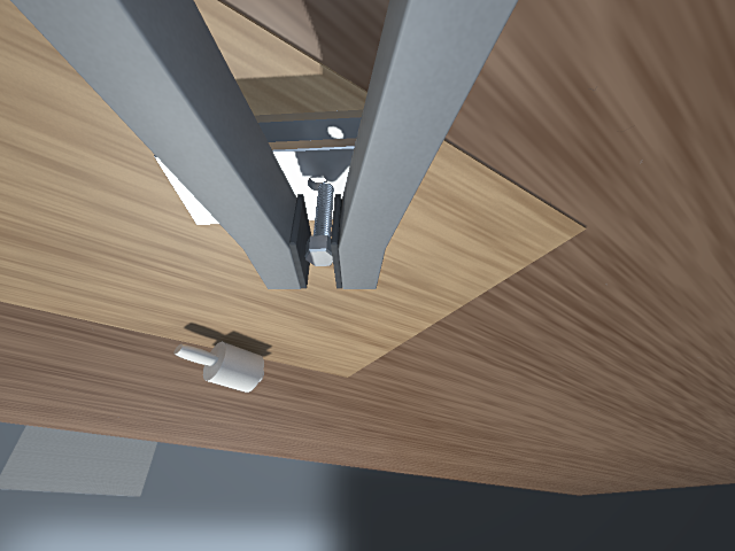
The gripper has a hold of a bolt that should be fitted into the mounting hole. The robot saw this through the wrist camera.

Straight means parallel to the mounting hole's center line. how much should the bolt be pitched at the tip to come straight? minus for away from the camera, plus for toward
-4°
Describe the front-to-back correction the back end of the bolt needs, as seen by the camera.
Leaning toward the camera
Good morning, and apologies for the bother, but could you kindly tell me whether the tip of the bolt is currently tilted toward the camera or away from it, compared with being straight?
Toward
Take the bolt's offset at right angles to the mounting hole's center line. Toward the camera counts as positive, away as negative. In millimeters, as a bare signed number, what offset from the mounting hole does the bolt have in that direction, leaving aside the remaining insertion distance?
1.5
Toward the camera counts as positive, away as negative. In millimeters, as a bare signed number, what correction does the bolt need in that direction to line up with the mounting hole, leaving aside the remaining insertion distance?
-1.5
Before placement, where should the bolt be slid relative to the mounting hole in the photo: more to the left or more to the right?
It should be slid more to the left.
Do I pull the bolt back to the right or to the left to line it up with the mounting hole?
left
